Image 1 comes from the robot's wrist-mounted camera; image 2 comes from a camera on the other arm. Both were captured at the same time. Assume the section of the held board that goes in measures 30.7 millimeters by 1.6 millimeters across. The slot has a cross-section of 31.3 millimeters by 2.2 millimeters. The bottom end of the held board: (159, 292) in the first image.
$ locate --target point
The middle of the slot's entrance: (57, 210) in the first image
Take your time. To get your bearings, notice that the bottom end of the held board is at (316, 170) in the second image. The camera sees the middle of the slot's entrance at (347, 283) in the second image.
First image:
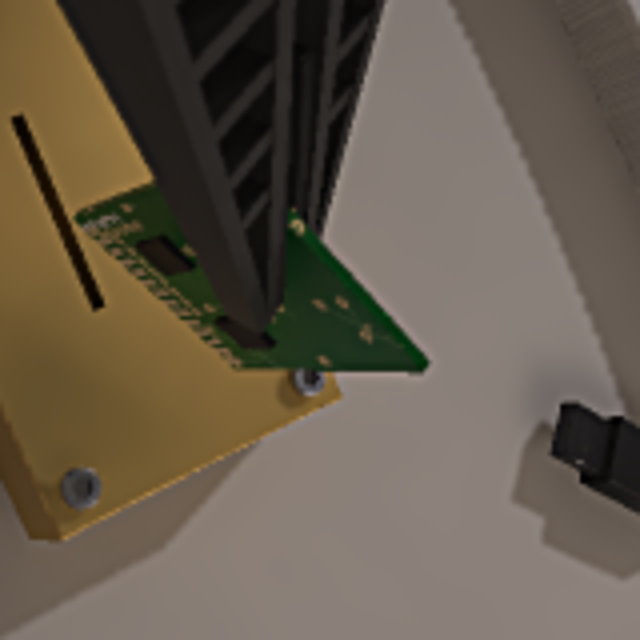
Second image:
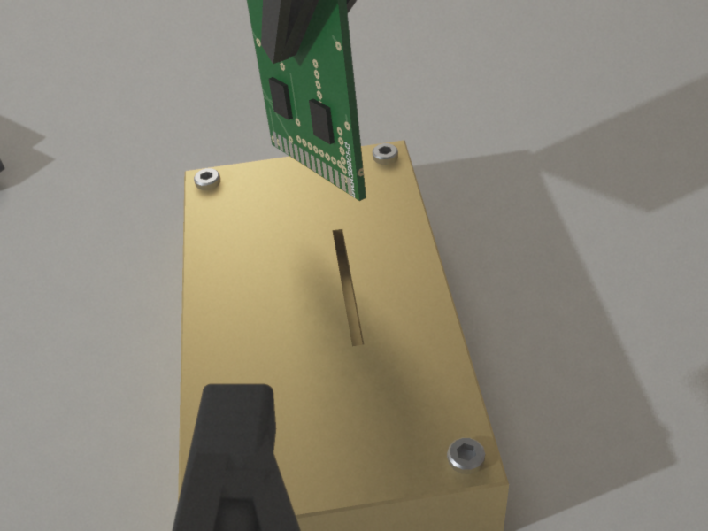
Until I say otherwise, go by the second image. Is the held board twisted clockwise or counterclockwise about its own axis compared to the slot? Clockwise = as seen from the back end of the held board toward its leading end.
Counterclockwise
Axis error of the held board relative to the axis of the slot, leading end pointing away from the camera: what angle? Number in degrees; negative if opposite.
-9
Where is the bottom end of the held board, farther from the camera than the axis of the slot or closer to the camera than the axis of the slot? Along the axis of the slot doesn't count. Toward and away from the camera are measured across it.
Farther
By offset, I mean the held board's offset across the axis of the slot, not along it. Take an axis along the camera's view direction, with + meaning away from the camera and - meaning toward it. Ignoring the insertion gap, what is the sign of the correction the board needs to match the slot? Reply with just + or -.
-
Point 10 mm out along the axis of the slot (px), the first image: (78, 189)
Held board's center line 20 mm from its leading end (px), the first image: (237, 280)
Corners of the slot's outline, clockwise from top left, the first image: (9, 117), (22, 113), (106, 306), (93, 311)
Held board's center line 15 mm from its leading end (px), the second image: (306, 100)
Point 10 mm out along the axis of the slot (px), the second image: (342, 246)
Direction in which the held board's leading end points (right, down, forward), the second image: [0.10, 0.80, 0.59]
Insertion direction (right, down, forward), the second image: [0.07, 0.70, 0.71]
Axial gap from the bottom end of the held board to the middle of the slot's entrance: 14.6 mm
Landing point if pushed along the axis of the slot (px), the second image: (323, 225)
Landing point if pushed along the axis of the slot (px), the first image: (120, 314)
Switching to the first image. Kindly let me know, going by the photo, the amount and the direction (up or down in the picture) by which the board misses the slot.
Down, 14.6 mm
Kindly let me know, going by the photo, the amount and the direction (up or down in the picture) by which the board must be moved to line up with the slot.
Up, 14.6 mm
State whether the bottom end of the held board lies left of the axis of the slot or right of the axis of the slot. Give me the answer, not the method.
Right
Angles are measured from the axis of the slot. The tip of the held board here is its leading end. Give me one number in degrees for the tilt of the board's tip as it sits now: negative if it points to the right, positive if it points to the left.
+4°
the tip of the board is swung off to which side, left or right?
left
